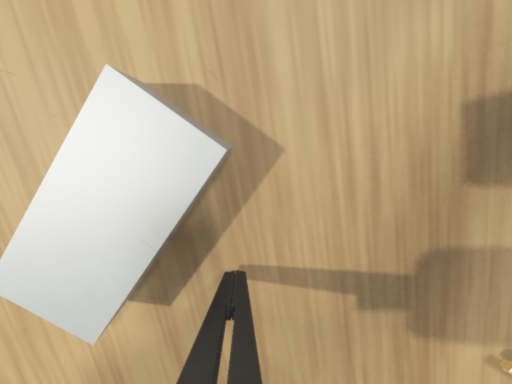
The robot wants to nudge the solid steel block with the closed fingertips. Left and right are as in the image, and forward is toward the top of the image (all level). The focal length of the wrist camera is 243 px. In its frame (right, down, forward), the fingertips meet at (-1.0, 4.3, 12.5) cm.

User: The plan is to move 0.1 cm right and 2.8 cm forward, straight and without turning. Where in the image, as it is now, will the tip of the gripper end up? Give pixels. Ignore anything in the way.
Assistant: (236, 224)

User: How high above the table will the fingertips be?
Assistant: 0.6 cm

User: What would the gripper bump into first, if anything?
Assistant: Nothing
